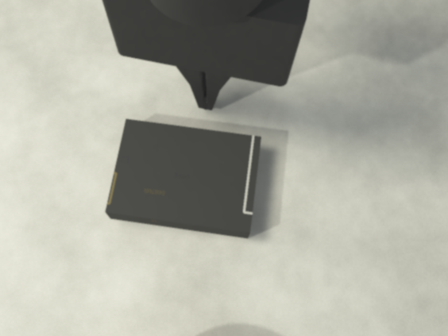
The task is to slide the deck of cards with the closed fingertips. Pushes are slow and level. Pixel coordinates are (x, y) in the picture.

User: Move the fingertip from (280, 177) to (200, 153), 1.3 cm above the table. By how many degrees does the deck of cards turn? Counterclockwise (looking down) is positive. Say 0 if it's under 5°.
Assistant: 17
